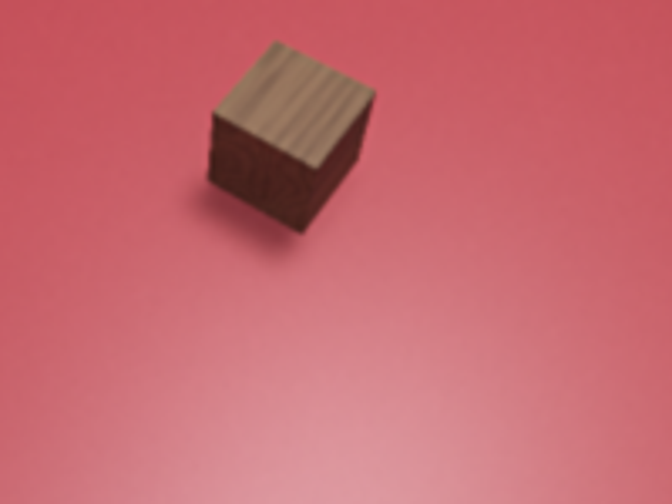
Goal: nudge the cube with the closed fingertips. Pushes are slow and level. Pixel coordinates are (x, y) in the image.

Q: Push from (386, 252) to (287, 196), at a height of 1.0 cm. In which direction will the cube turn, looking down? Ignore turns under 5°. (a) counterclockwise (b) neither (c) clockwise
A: c
